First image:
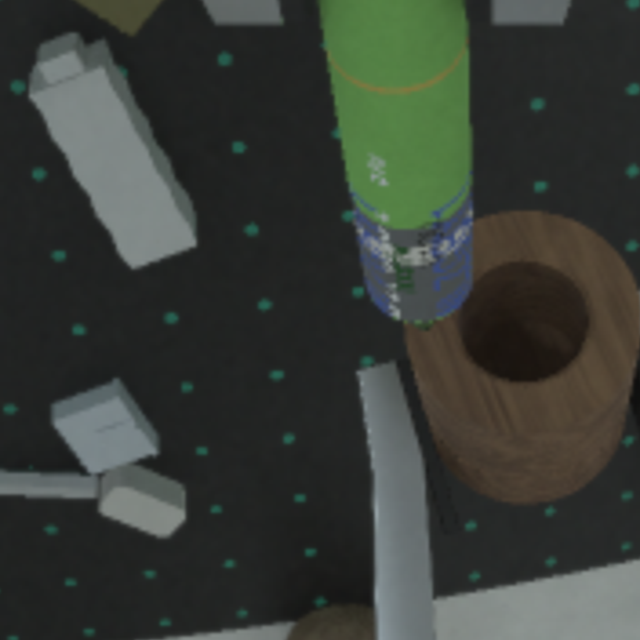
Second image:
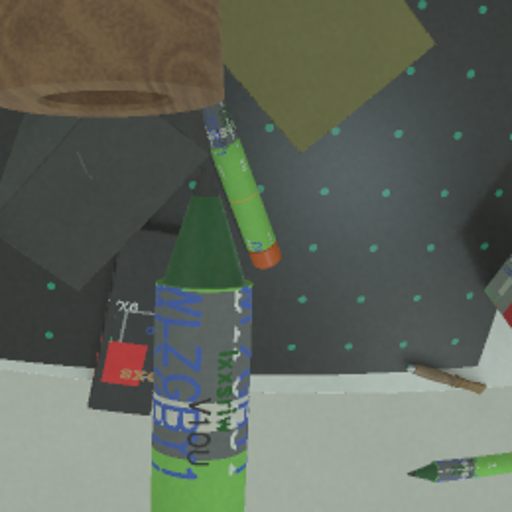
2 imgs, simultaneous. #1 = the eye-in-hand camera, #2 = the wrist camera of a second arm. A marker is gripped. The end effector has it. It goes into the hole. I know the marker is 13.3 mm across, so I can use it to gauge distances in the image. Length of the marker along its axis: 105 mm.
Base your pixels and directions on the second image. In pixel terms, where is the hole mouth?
(106, 101)

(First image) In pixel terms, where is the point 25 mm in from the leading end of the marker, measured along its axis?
(415, 240)

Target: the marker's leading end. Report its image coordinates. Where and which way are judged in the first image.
(424, 327)

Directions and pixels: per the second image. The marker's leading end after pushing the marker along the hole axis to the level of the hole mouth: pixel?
(203, 98)

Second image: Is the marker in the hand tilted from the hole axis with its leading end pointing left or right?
Right

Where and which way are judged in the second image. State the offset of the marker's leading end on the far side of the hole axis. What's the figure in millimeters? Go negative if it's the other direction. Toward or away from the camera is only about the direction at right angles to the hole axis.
-0.8

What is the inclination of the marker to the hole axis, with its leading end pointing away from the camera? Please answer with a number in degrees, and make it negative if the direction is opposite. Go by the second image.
-4

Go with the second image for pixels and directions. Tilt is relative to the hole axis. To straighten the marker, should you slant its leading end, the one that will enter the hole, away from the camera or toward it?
away

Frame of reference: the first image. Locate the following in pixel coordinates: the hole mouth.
(523, 318)

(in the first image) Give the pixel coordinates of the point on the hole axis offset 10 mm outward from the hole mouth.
(522, 293)

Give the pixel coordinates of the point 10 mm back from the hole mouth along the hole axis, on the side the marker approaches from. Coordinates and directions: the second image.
(107, 172)

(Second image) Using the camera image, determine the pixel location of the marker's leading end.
(206, 167)

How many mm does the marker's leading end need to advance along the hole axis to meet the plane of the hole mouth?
9.7 mm

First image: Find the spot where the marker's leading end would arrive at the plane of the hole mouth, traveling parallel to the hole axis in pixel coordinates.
(429, 350)

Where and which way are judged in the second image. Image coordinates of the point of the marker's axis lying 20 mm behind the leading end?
(203, 308)
